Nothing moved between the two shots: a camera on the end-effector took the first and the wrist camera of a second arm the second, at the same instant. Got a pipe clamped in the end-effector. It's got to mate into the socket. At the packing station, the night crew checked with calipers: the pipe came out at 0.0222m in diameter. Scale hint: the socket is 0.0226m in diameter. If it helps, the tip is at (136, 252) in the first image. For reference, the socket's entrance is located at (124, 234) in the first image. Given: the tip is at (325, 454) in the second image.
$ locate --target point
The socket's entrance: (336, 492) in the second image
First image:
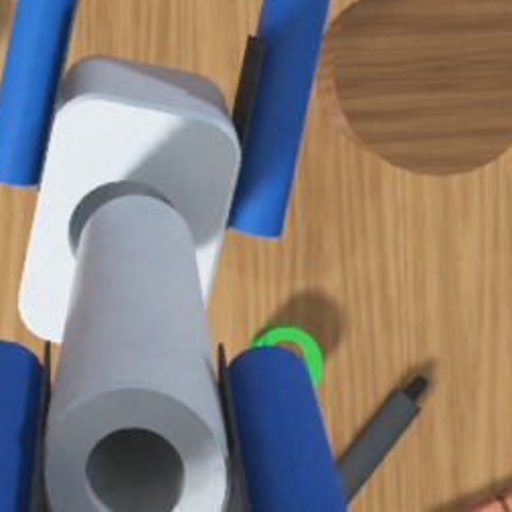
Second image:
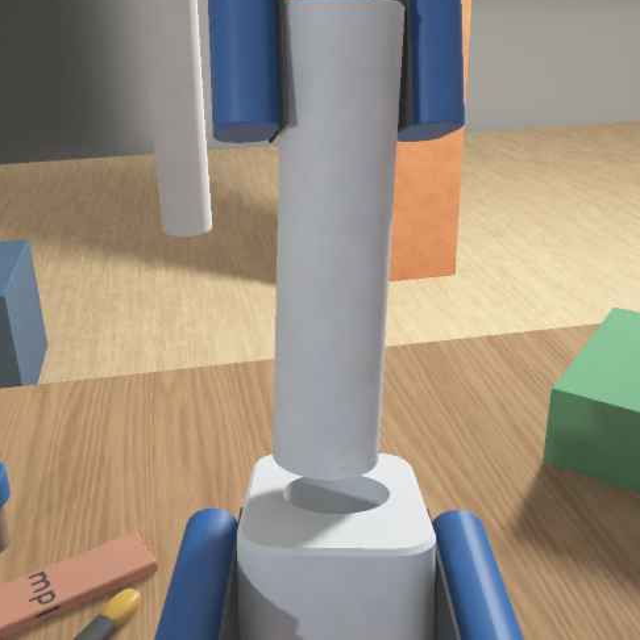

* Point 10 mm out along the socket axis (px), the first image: (124, 255)
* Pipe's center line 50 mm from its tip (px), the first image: (135, 349)
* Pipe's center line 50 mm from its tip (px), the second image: (334, 218)
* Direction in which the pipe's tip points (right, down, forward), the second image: [-0.03, 0.97, 0.24]
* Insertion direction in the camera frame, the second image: [0.01, 0.99, 0.13]
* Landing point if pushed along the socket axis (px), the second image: (325, 492)
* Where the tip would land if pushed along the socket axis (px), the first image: (136, 235)
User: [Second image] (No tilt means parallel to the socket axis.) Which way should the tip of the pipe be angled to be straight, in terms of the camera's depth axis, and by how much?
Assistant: Toward the camera, 6.5°
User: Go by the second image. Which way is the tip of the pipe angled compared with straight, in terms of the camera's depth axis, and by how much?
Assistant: Away from the camera, 6.5°
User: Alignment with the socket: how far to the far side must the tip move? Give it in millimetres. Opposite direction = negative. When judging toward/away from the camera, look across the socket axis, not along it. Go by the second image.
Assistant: 0.4
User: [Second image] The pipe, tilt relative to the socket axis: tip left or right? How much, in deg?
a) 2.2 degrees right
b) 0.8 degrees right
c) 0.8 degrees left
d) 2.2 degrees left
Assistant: d
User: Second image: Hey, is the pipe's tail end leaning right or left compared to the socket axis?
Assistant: Right
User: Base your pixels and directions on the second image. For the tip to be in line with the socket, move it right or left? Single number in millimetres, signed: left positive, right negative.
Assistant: -2.3
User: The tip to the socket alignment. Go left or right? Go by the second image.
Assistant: Right
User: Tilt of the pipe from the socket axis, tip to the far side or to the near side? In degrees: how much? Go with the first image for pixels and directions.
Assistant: Far side, 6.9 degrees
